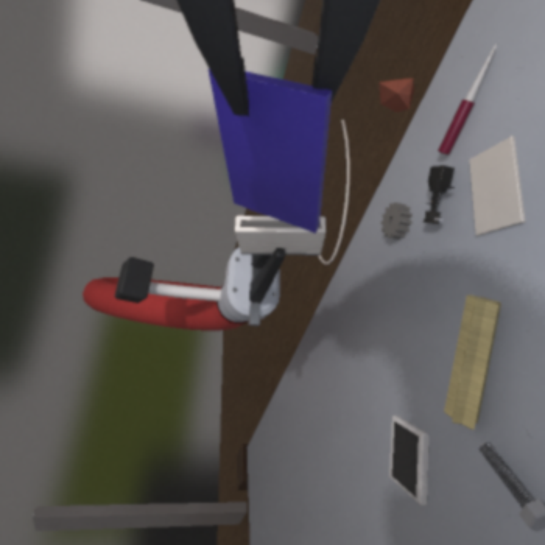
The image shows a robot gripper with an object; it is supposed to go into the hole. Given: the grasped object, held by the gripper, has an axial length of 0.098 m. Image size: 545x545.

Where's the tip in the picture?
[275, 215]
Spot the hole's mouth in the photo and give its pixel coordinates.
[280, 223]
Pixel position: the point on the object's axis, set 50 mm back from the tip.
[271, 158]
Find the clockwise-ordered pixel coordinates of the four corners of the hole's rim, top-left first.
[240, 219], [320, 220], [321, 227], [239, 227]
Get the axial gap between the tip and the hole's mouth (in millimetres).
33.2 mm
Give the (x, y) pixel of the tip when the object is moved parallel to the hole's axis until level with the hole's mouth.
[275, 237]
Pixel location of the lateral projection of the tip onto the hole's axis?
[280, 200]
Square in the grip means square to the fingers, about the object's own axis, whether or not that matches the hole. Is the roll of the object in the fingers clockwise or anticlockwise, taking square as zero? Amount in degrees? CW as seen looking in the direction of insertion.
clockwise, 26°
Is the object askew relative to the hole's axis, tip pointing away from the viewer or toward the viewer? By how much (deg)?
toward, 10°
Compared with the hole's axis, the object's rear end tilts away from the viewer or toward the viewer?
away
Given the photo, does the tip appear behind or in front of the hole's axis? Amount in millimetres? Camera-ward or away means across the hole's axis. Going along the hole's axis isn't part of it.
in front, 11.9 mm
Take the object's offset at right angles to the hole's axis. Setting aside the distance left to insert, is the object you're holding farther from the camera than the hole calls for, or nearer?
Nearer
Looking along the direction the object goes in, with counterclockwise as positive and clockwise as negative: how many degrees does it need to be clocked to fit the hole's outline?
26°
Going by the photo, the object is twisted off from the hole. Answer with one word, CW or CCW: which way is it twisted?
CW
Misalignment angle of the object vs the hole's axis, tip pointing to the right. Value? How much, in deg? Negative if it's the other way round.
1
